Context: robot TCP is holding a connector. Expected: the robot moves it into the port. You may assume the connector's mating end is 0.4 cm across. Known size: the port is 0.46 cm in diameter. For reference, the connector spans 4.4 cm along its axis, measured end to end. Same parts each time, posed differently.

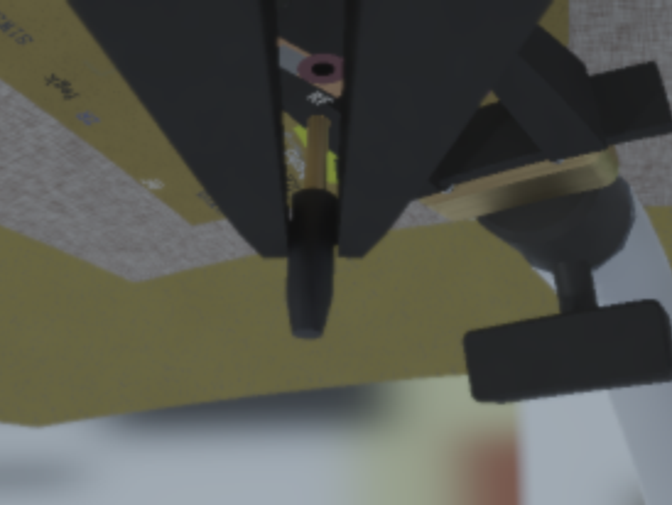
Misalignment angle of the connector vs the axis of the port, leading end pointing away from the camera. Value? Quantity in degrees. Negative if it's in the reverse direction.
0.0

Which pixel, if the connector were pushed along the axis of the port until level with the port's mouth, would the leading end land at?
[317, 73]

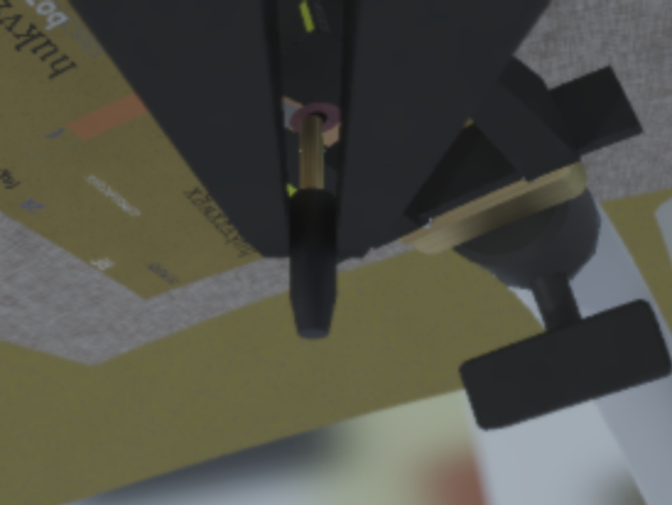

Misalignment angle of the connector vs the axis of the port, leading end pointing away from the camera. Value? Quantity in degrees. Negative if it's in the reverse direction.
-2.3

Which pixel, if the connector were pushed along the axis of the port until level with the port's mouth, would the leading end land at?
[311, 117]

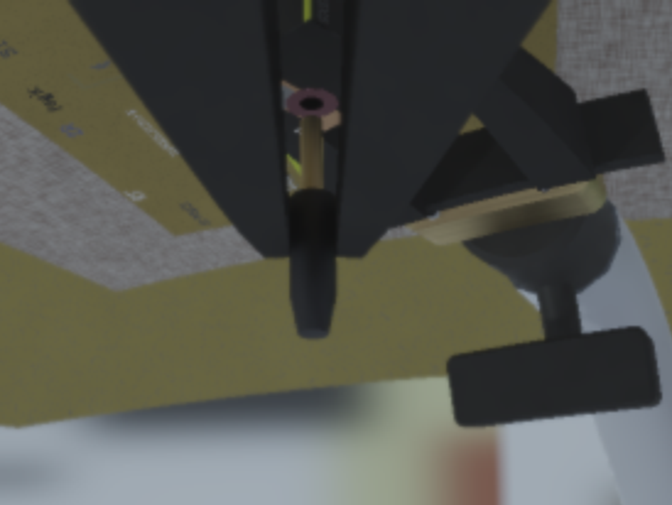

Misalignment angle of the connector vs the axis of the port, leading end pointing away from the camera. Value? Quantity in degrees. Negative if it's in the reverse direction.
0.0

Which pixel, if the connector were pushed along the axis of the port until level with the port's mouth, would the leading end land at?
[311, 103]

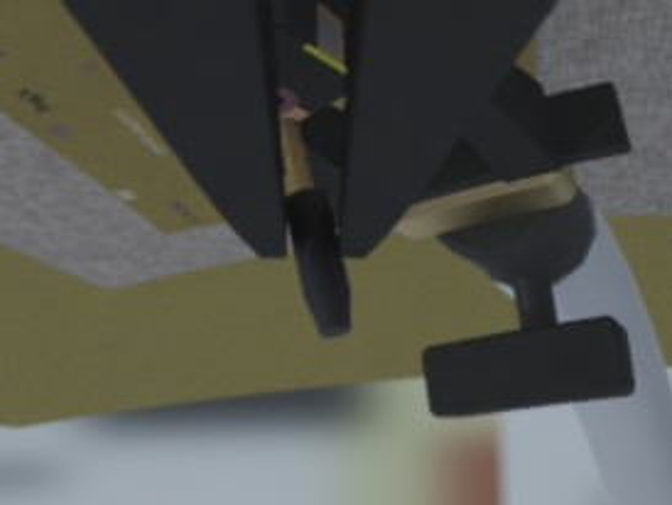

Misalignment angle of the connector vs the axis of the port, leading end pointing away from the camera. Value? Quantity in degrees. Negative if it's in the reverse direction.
1.1

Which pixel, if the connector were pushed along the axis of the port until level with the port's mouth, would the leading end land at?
[286, 89]
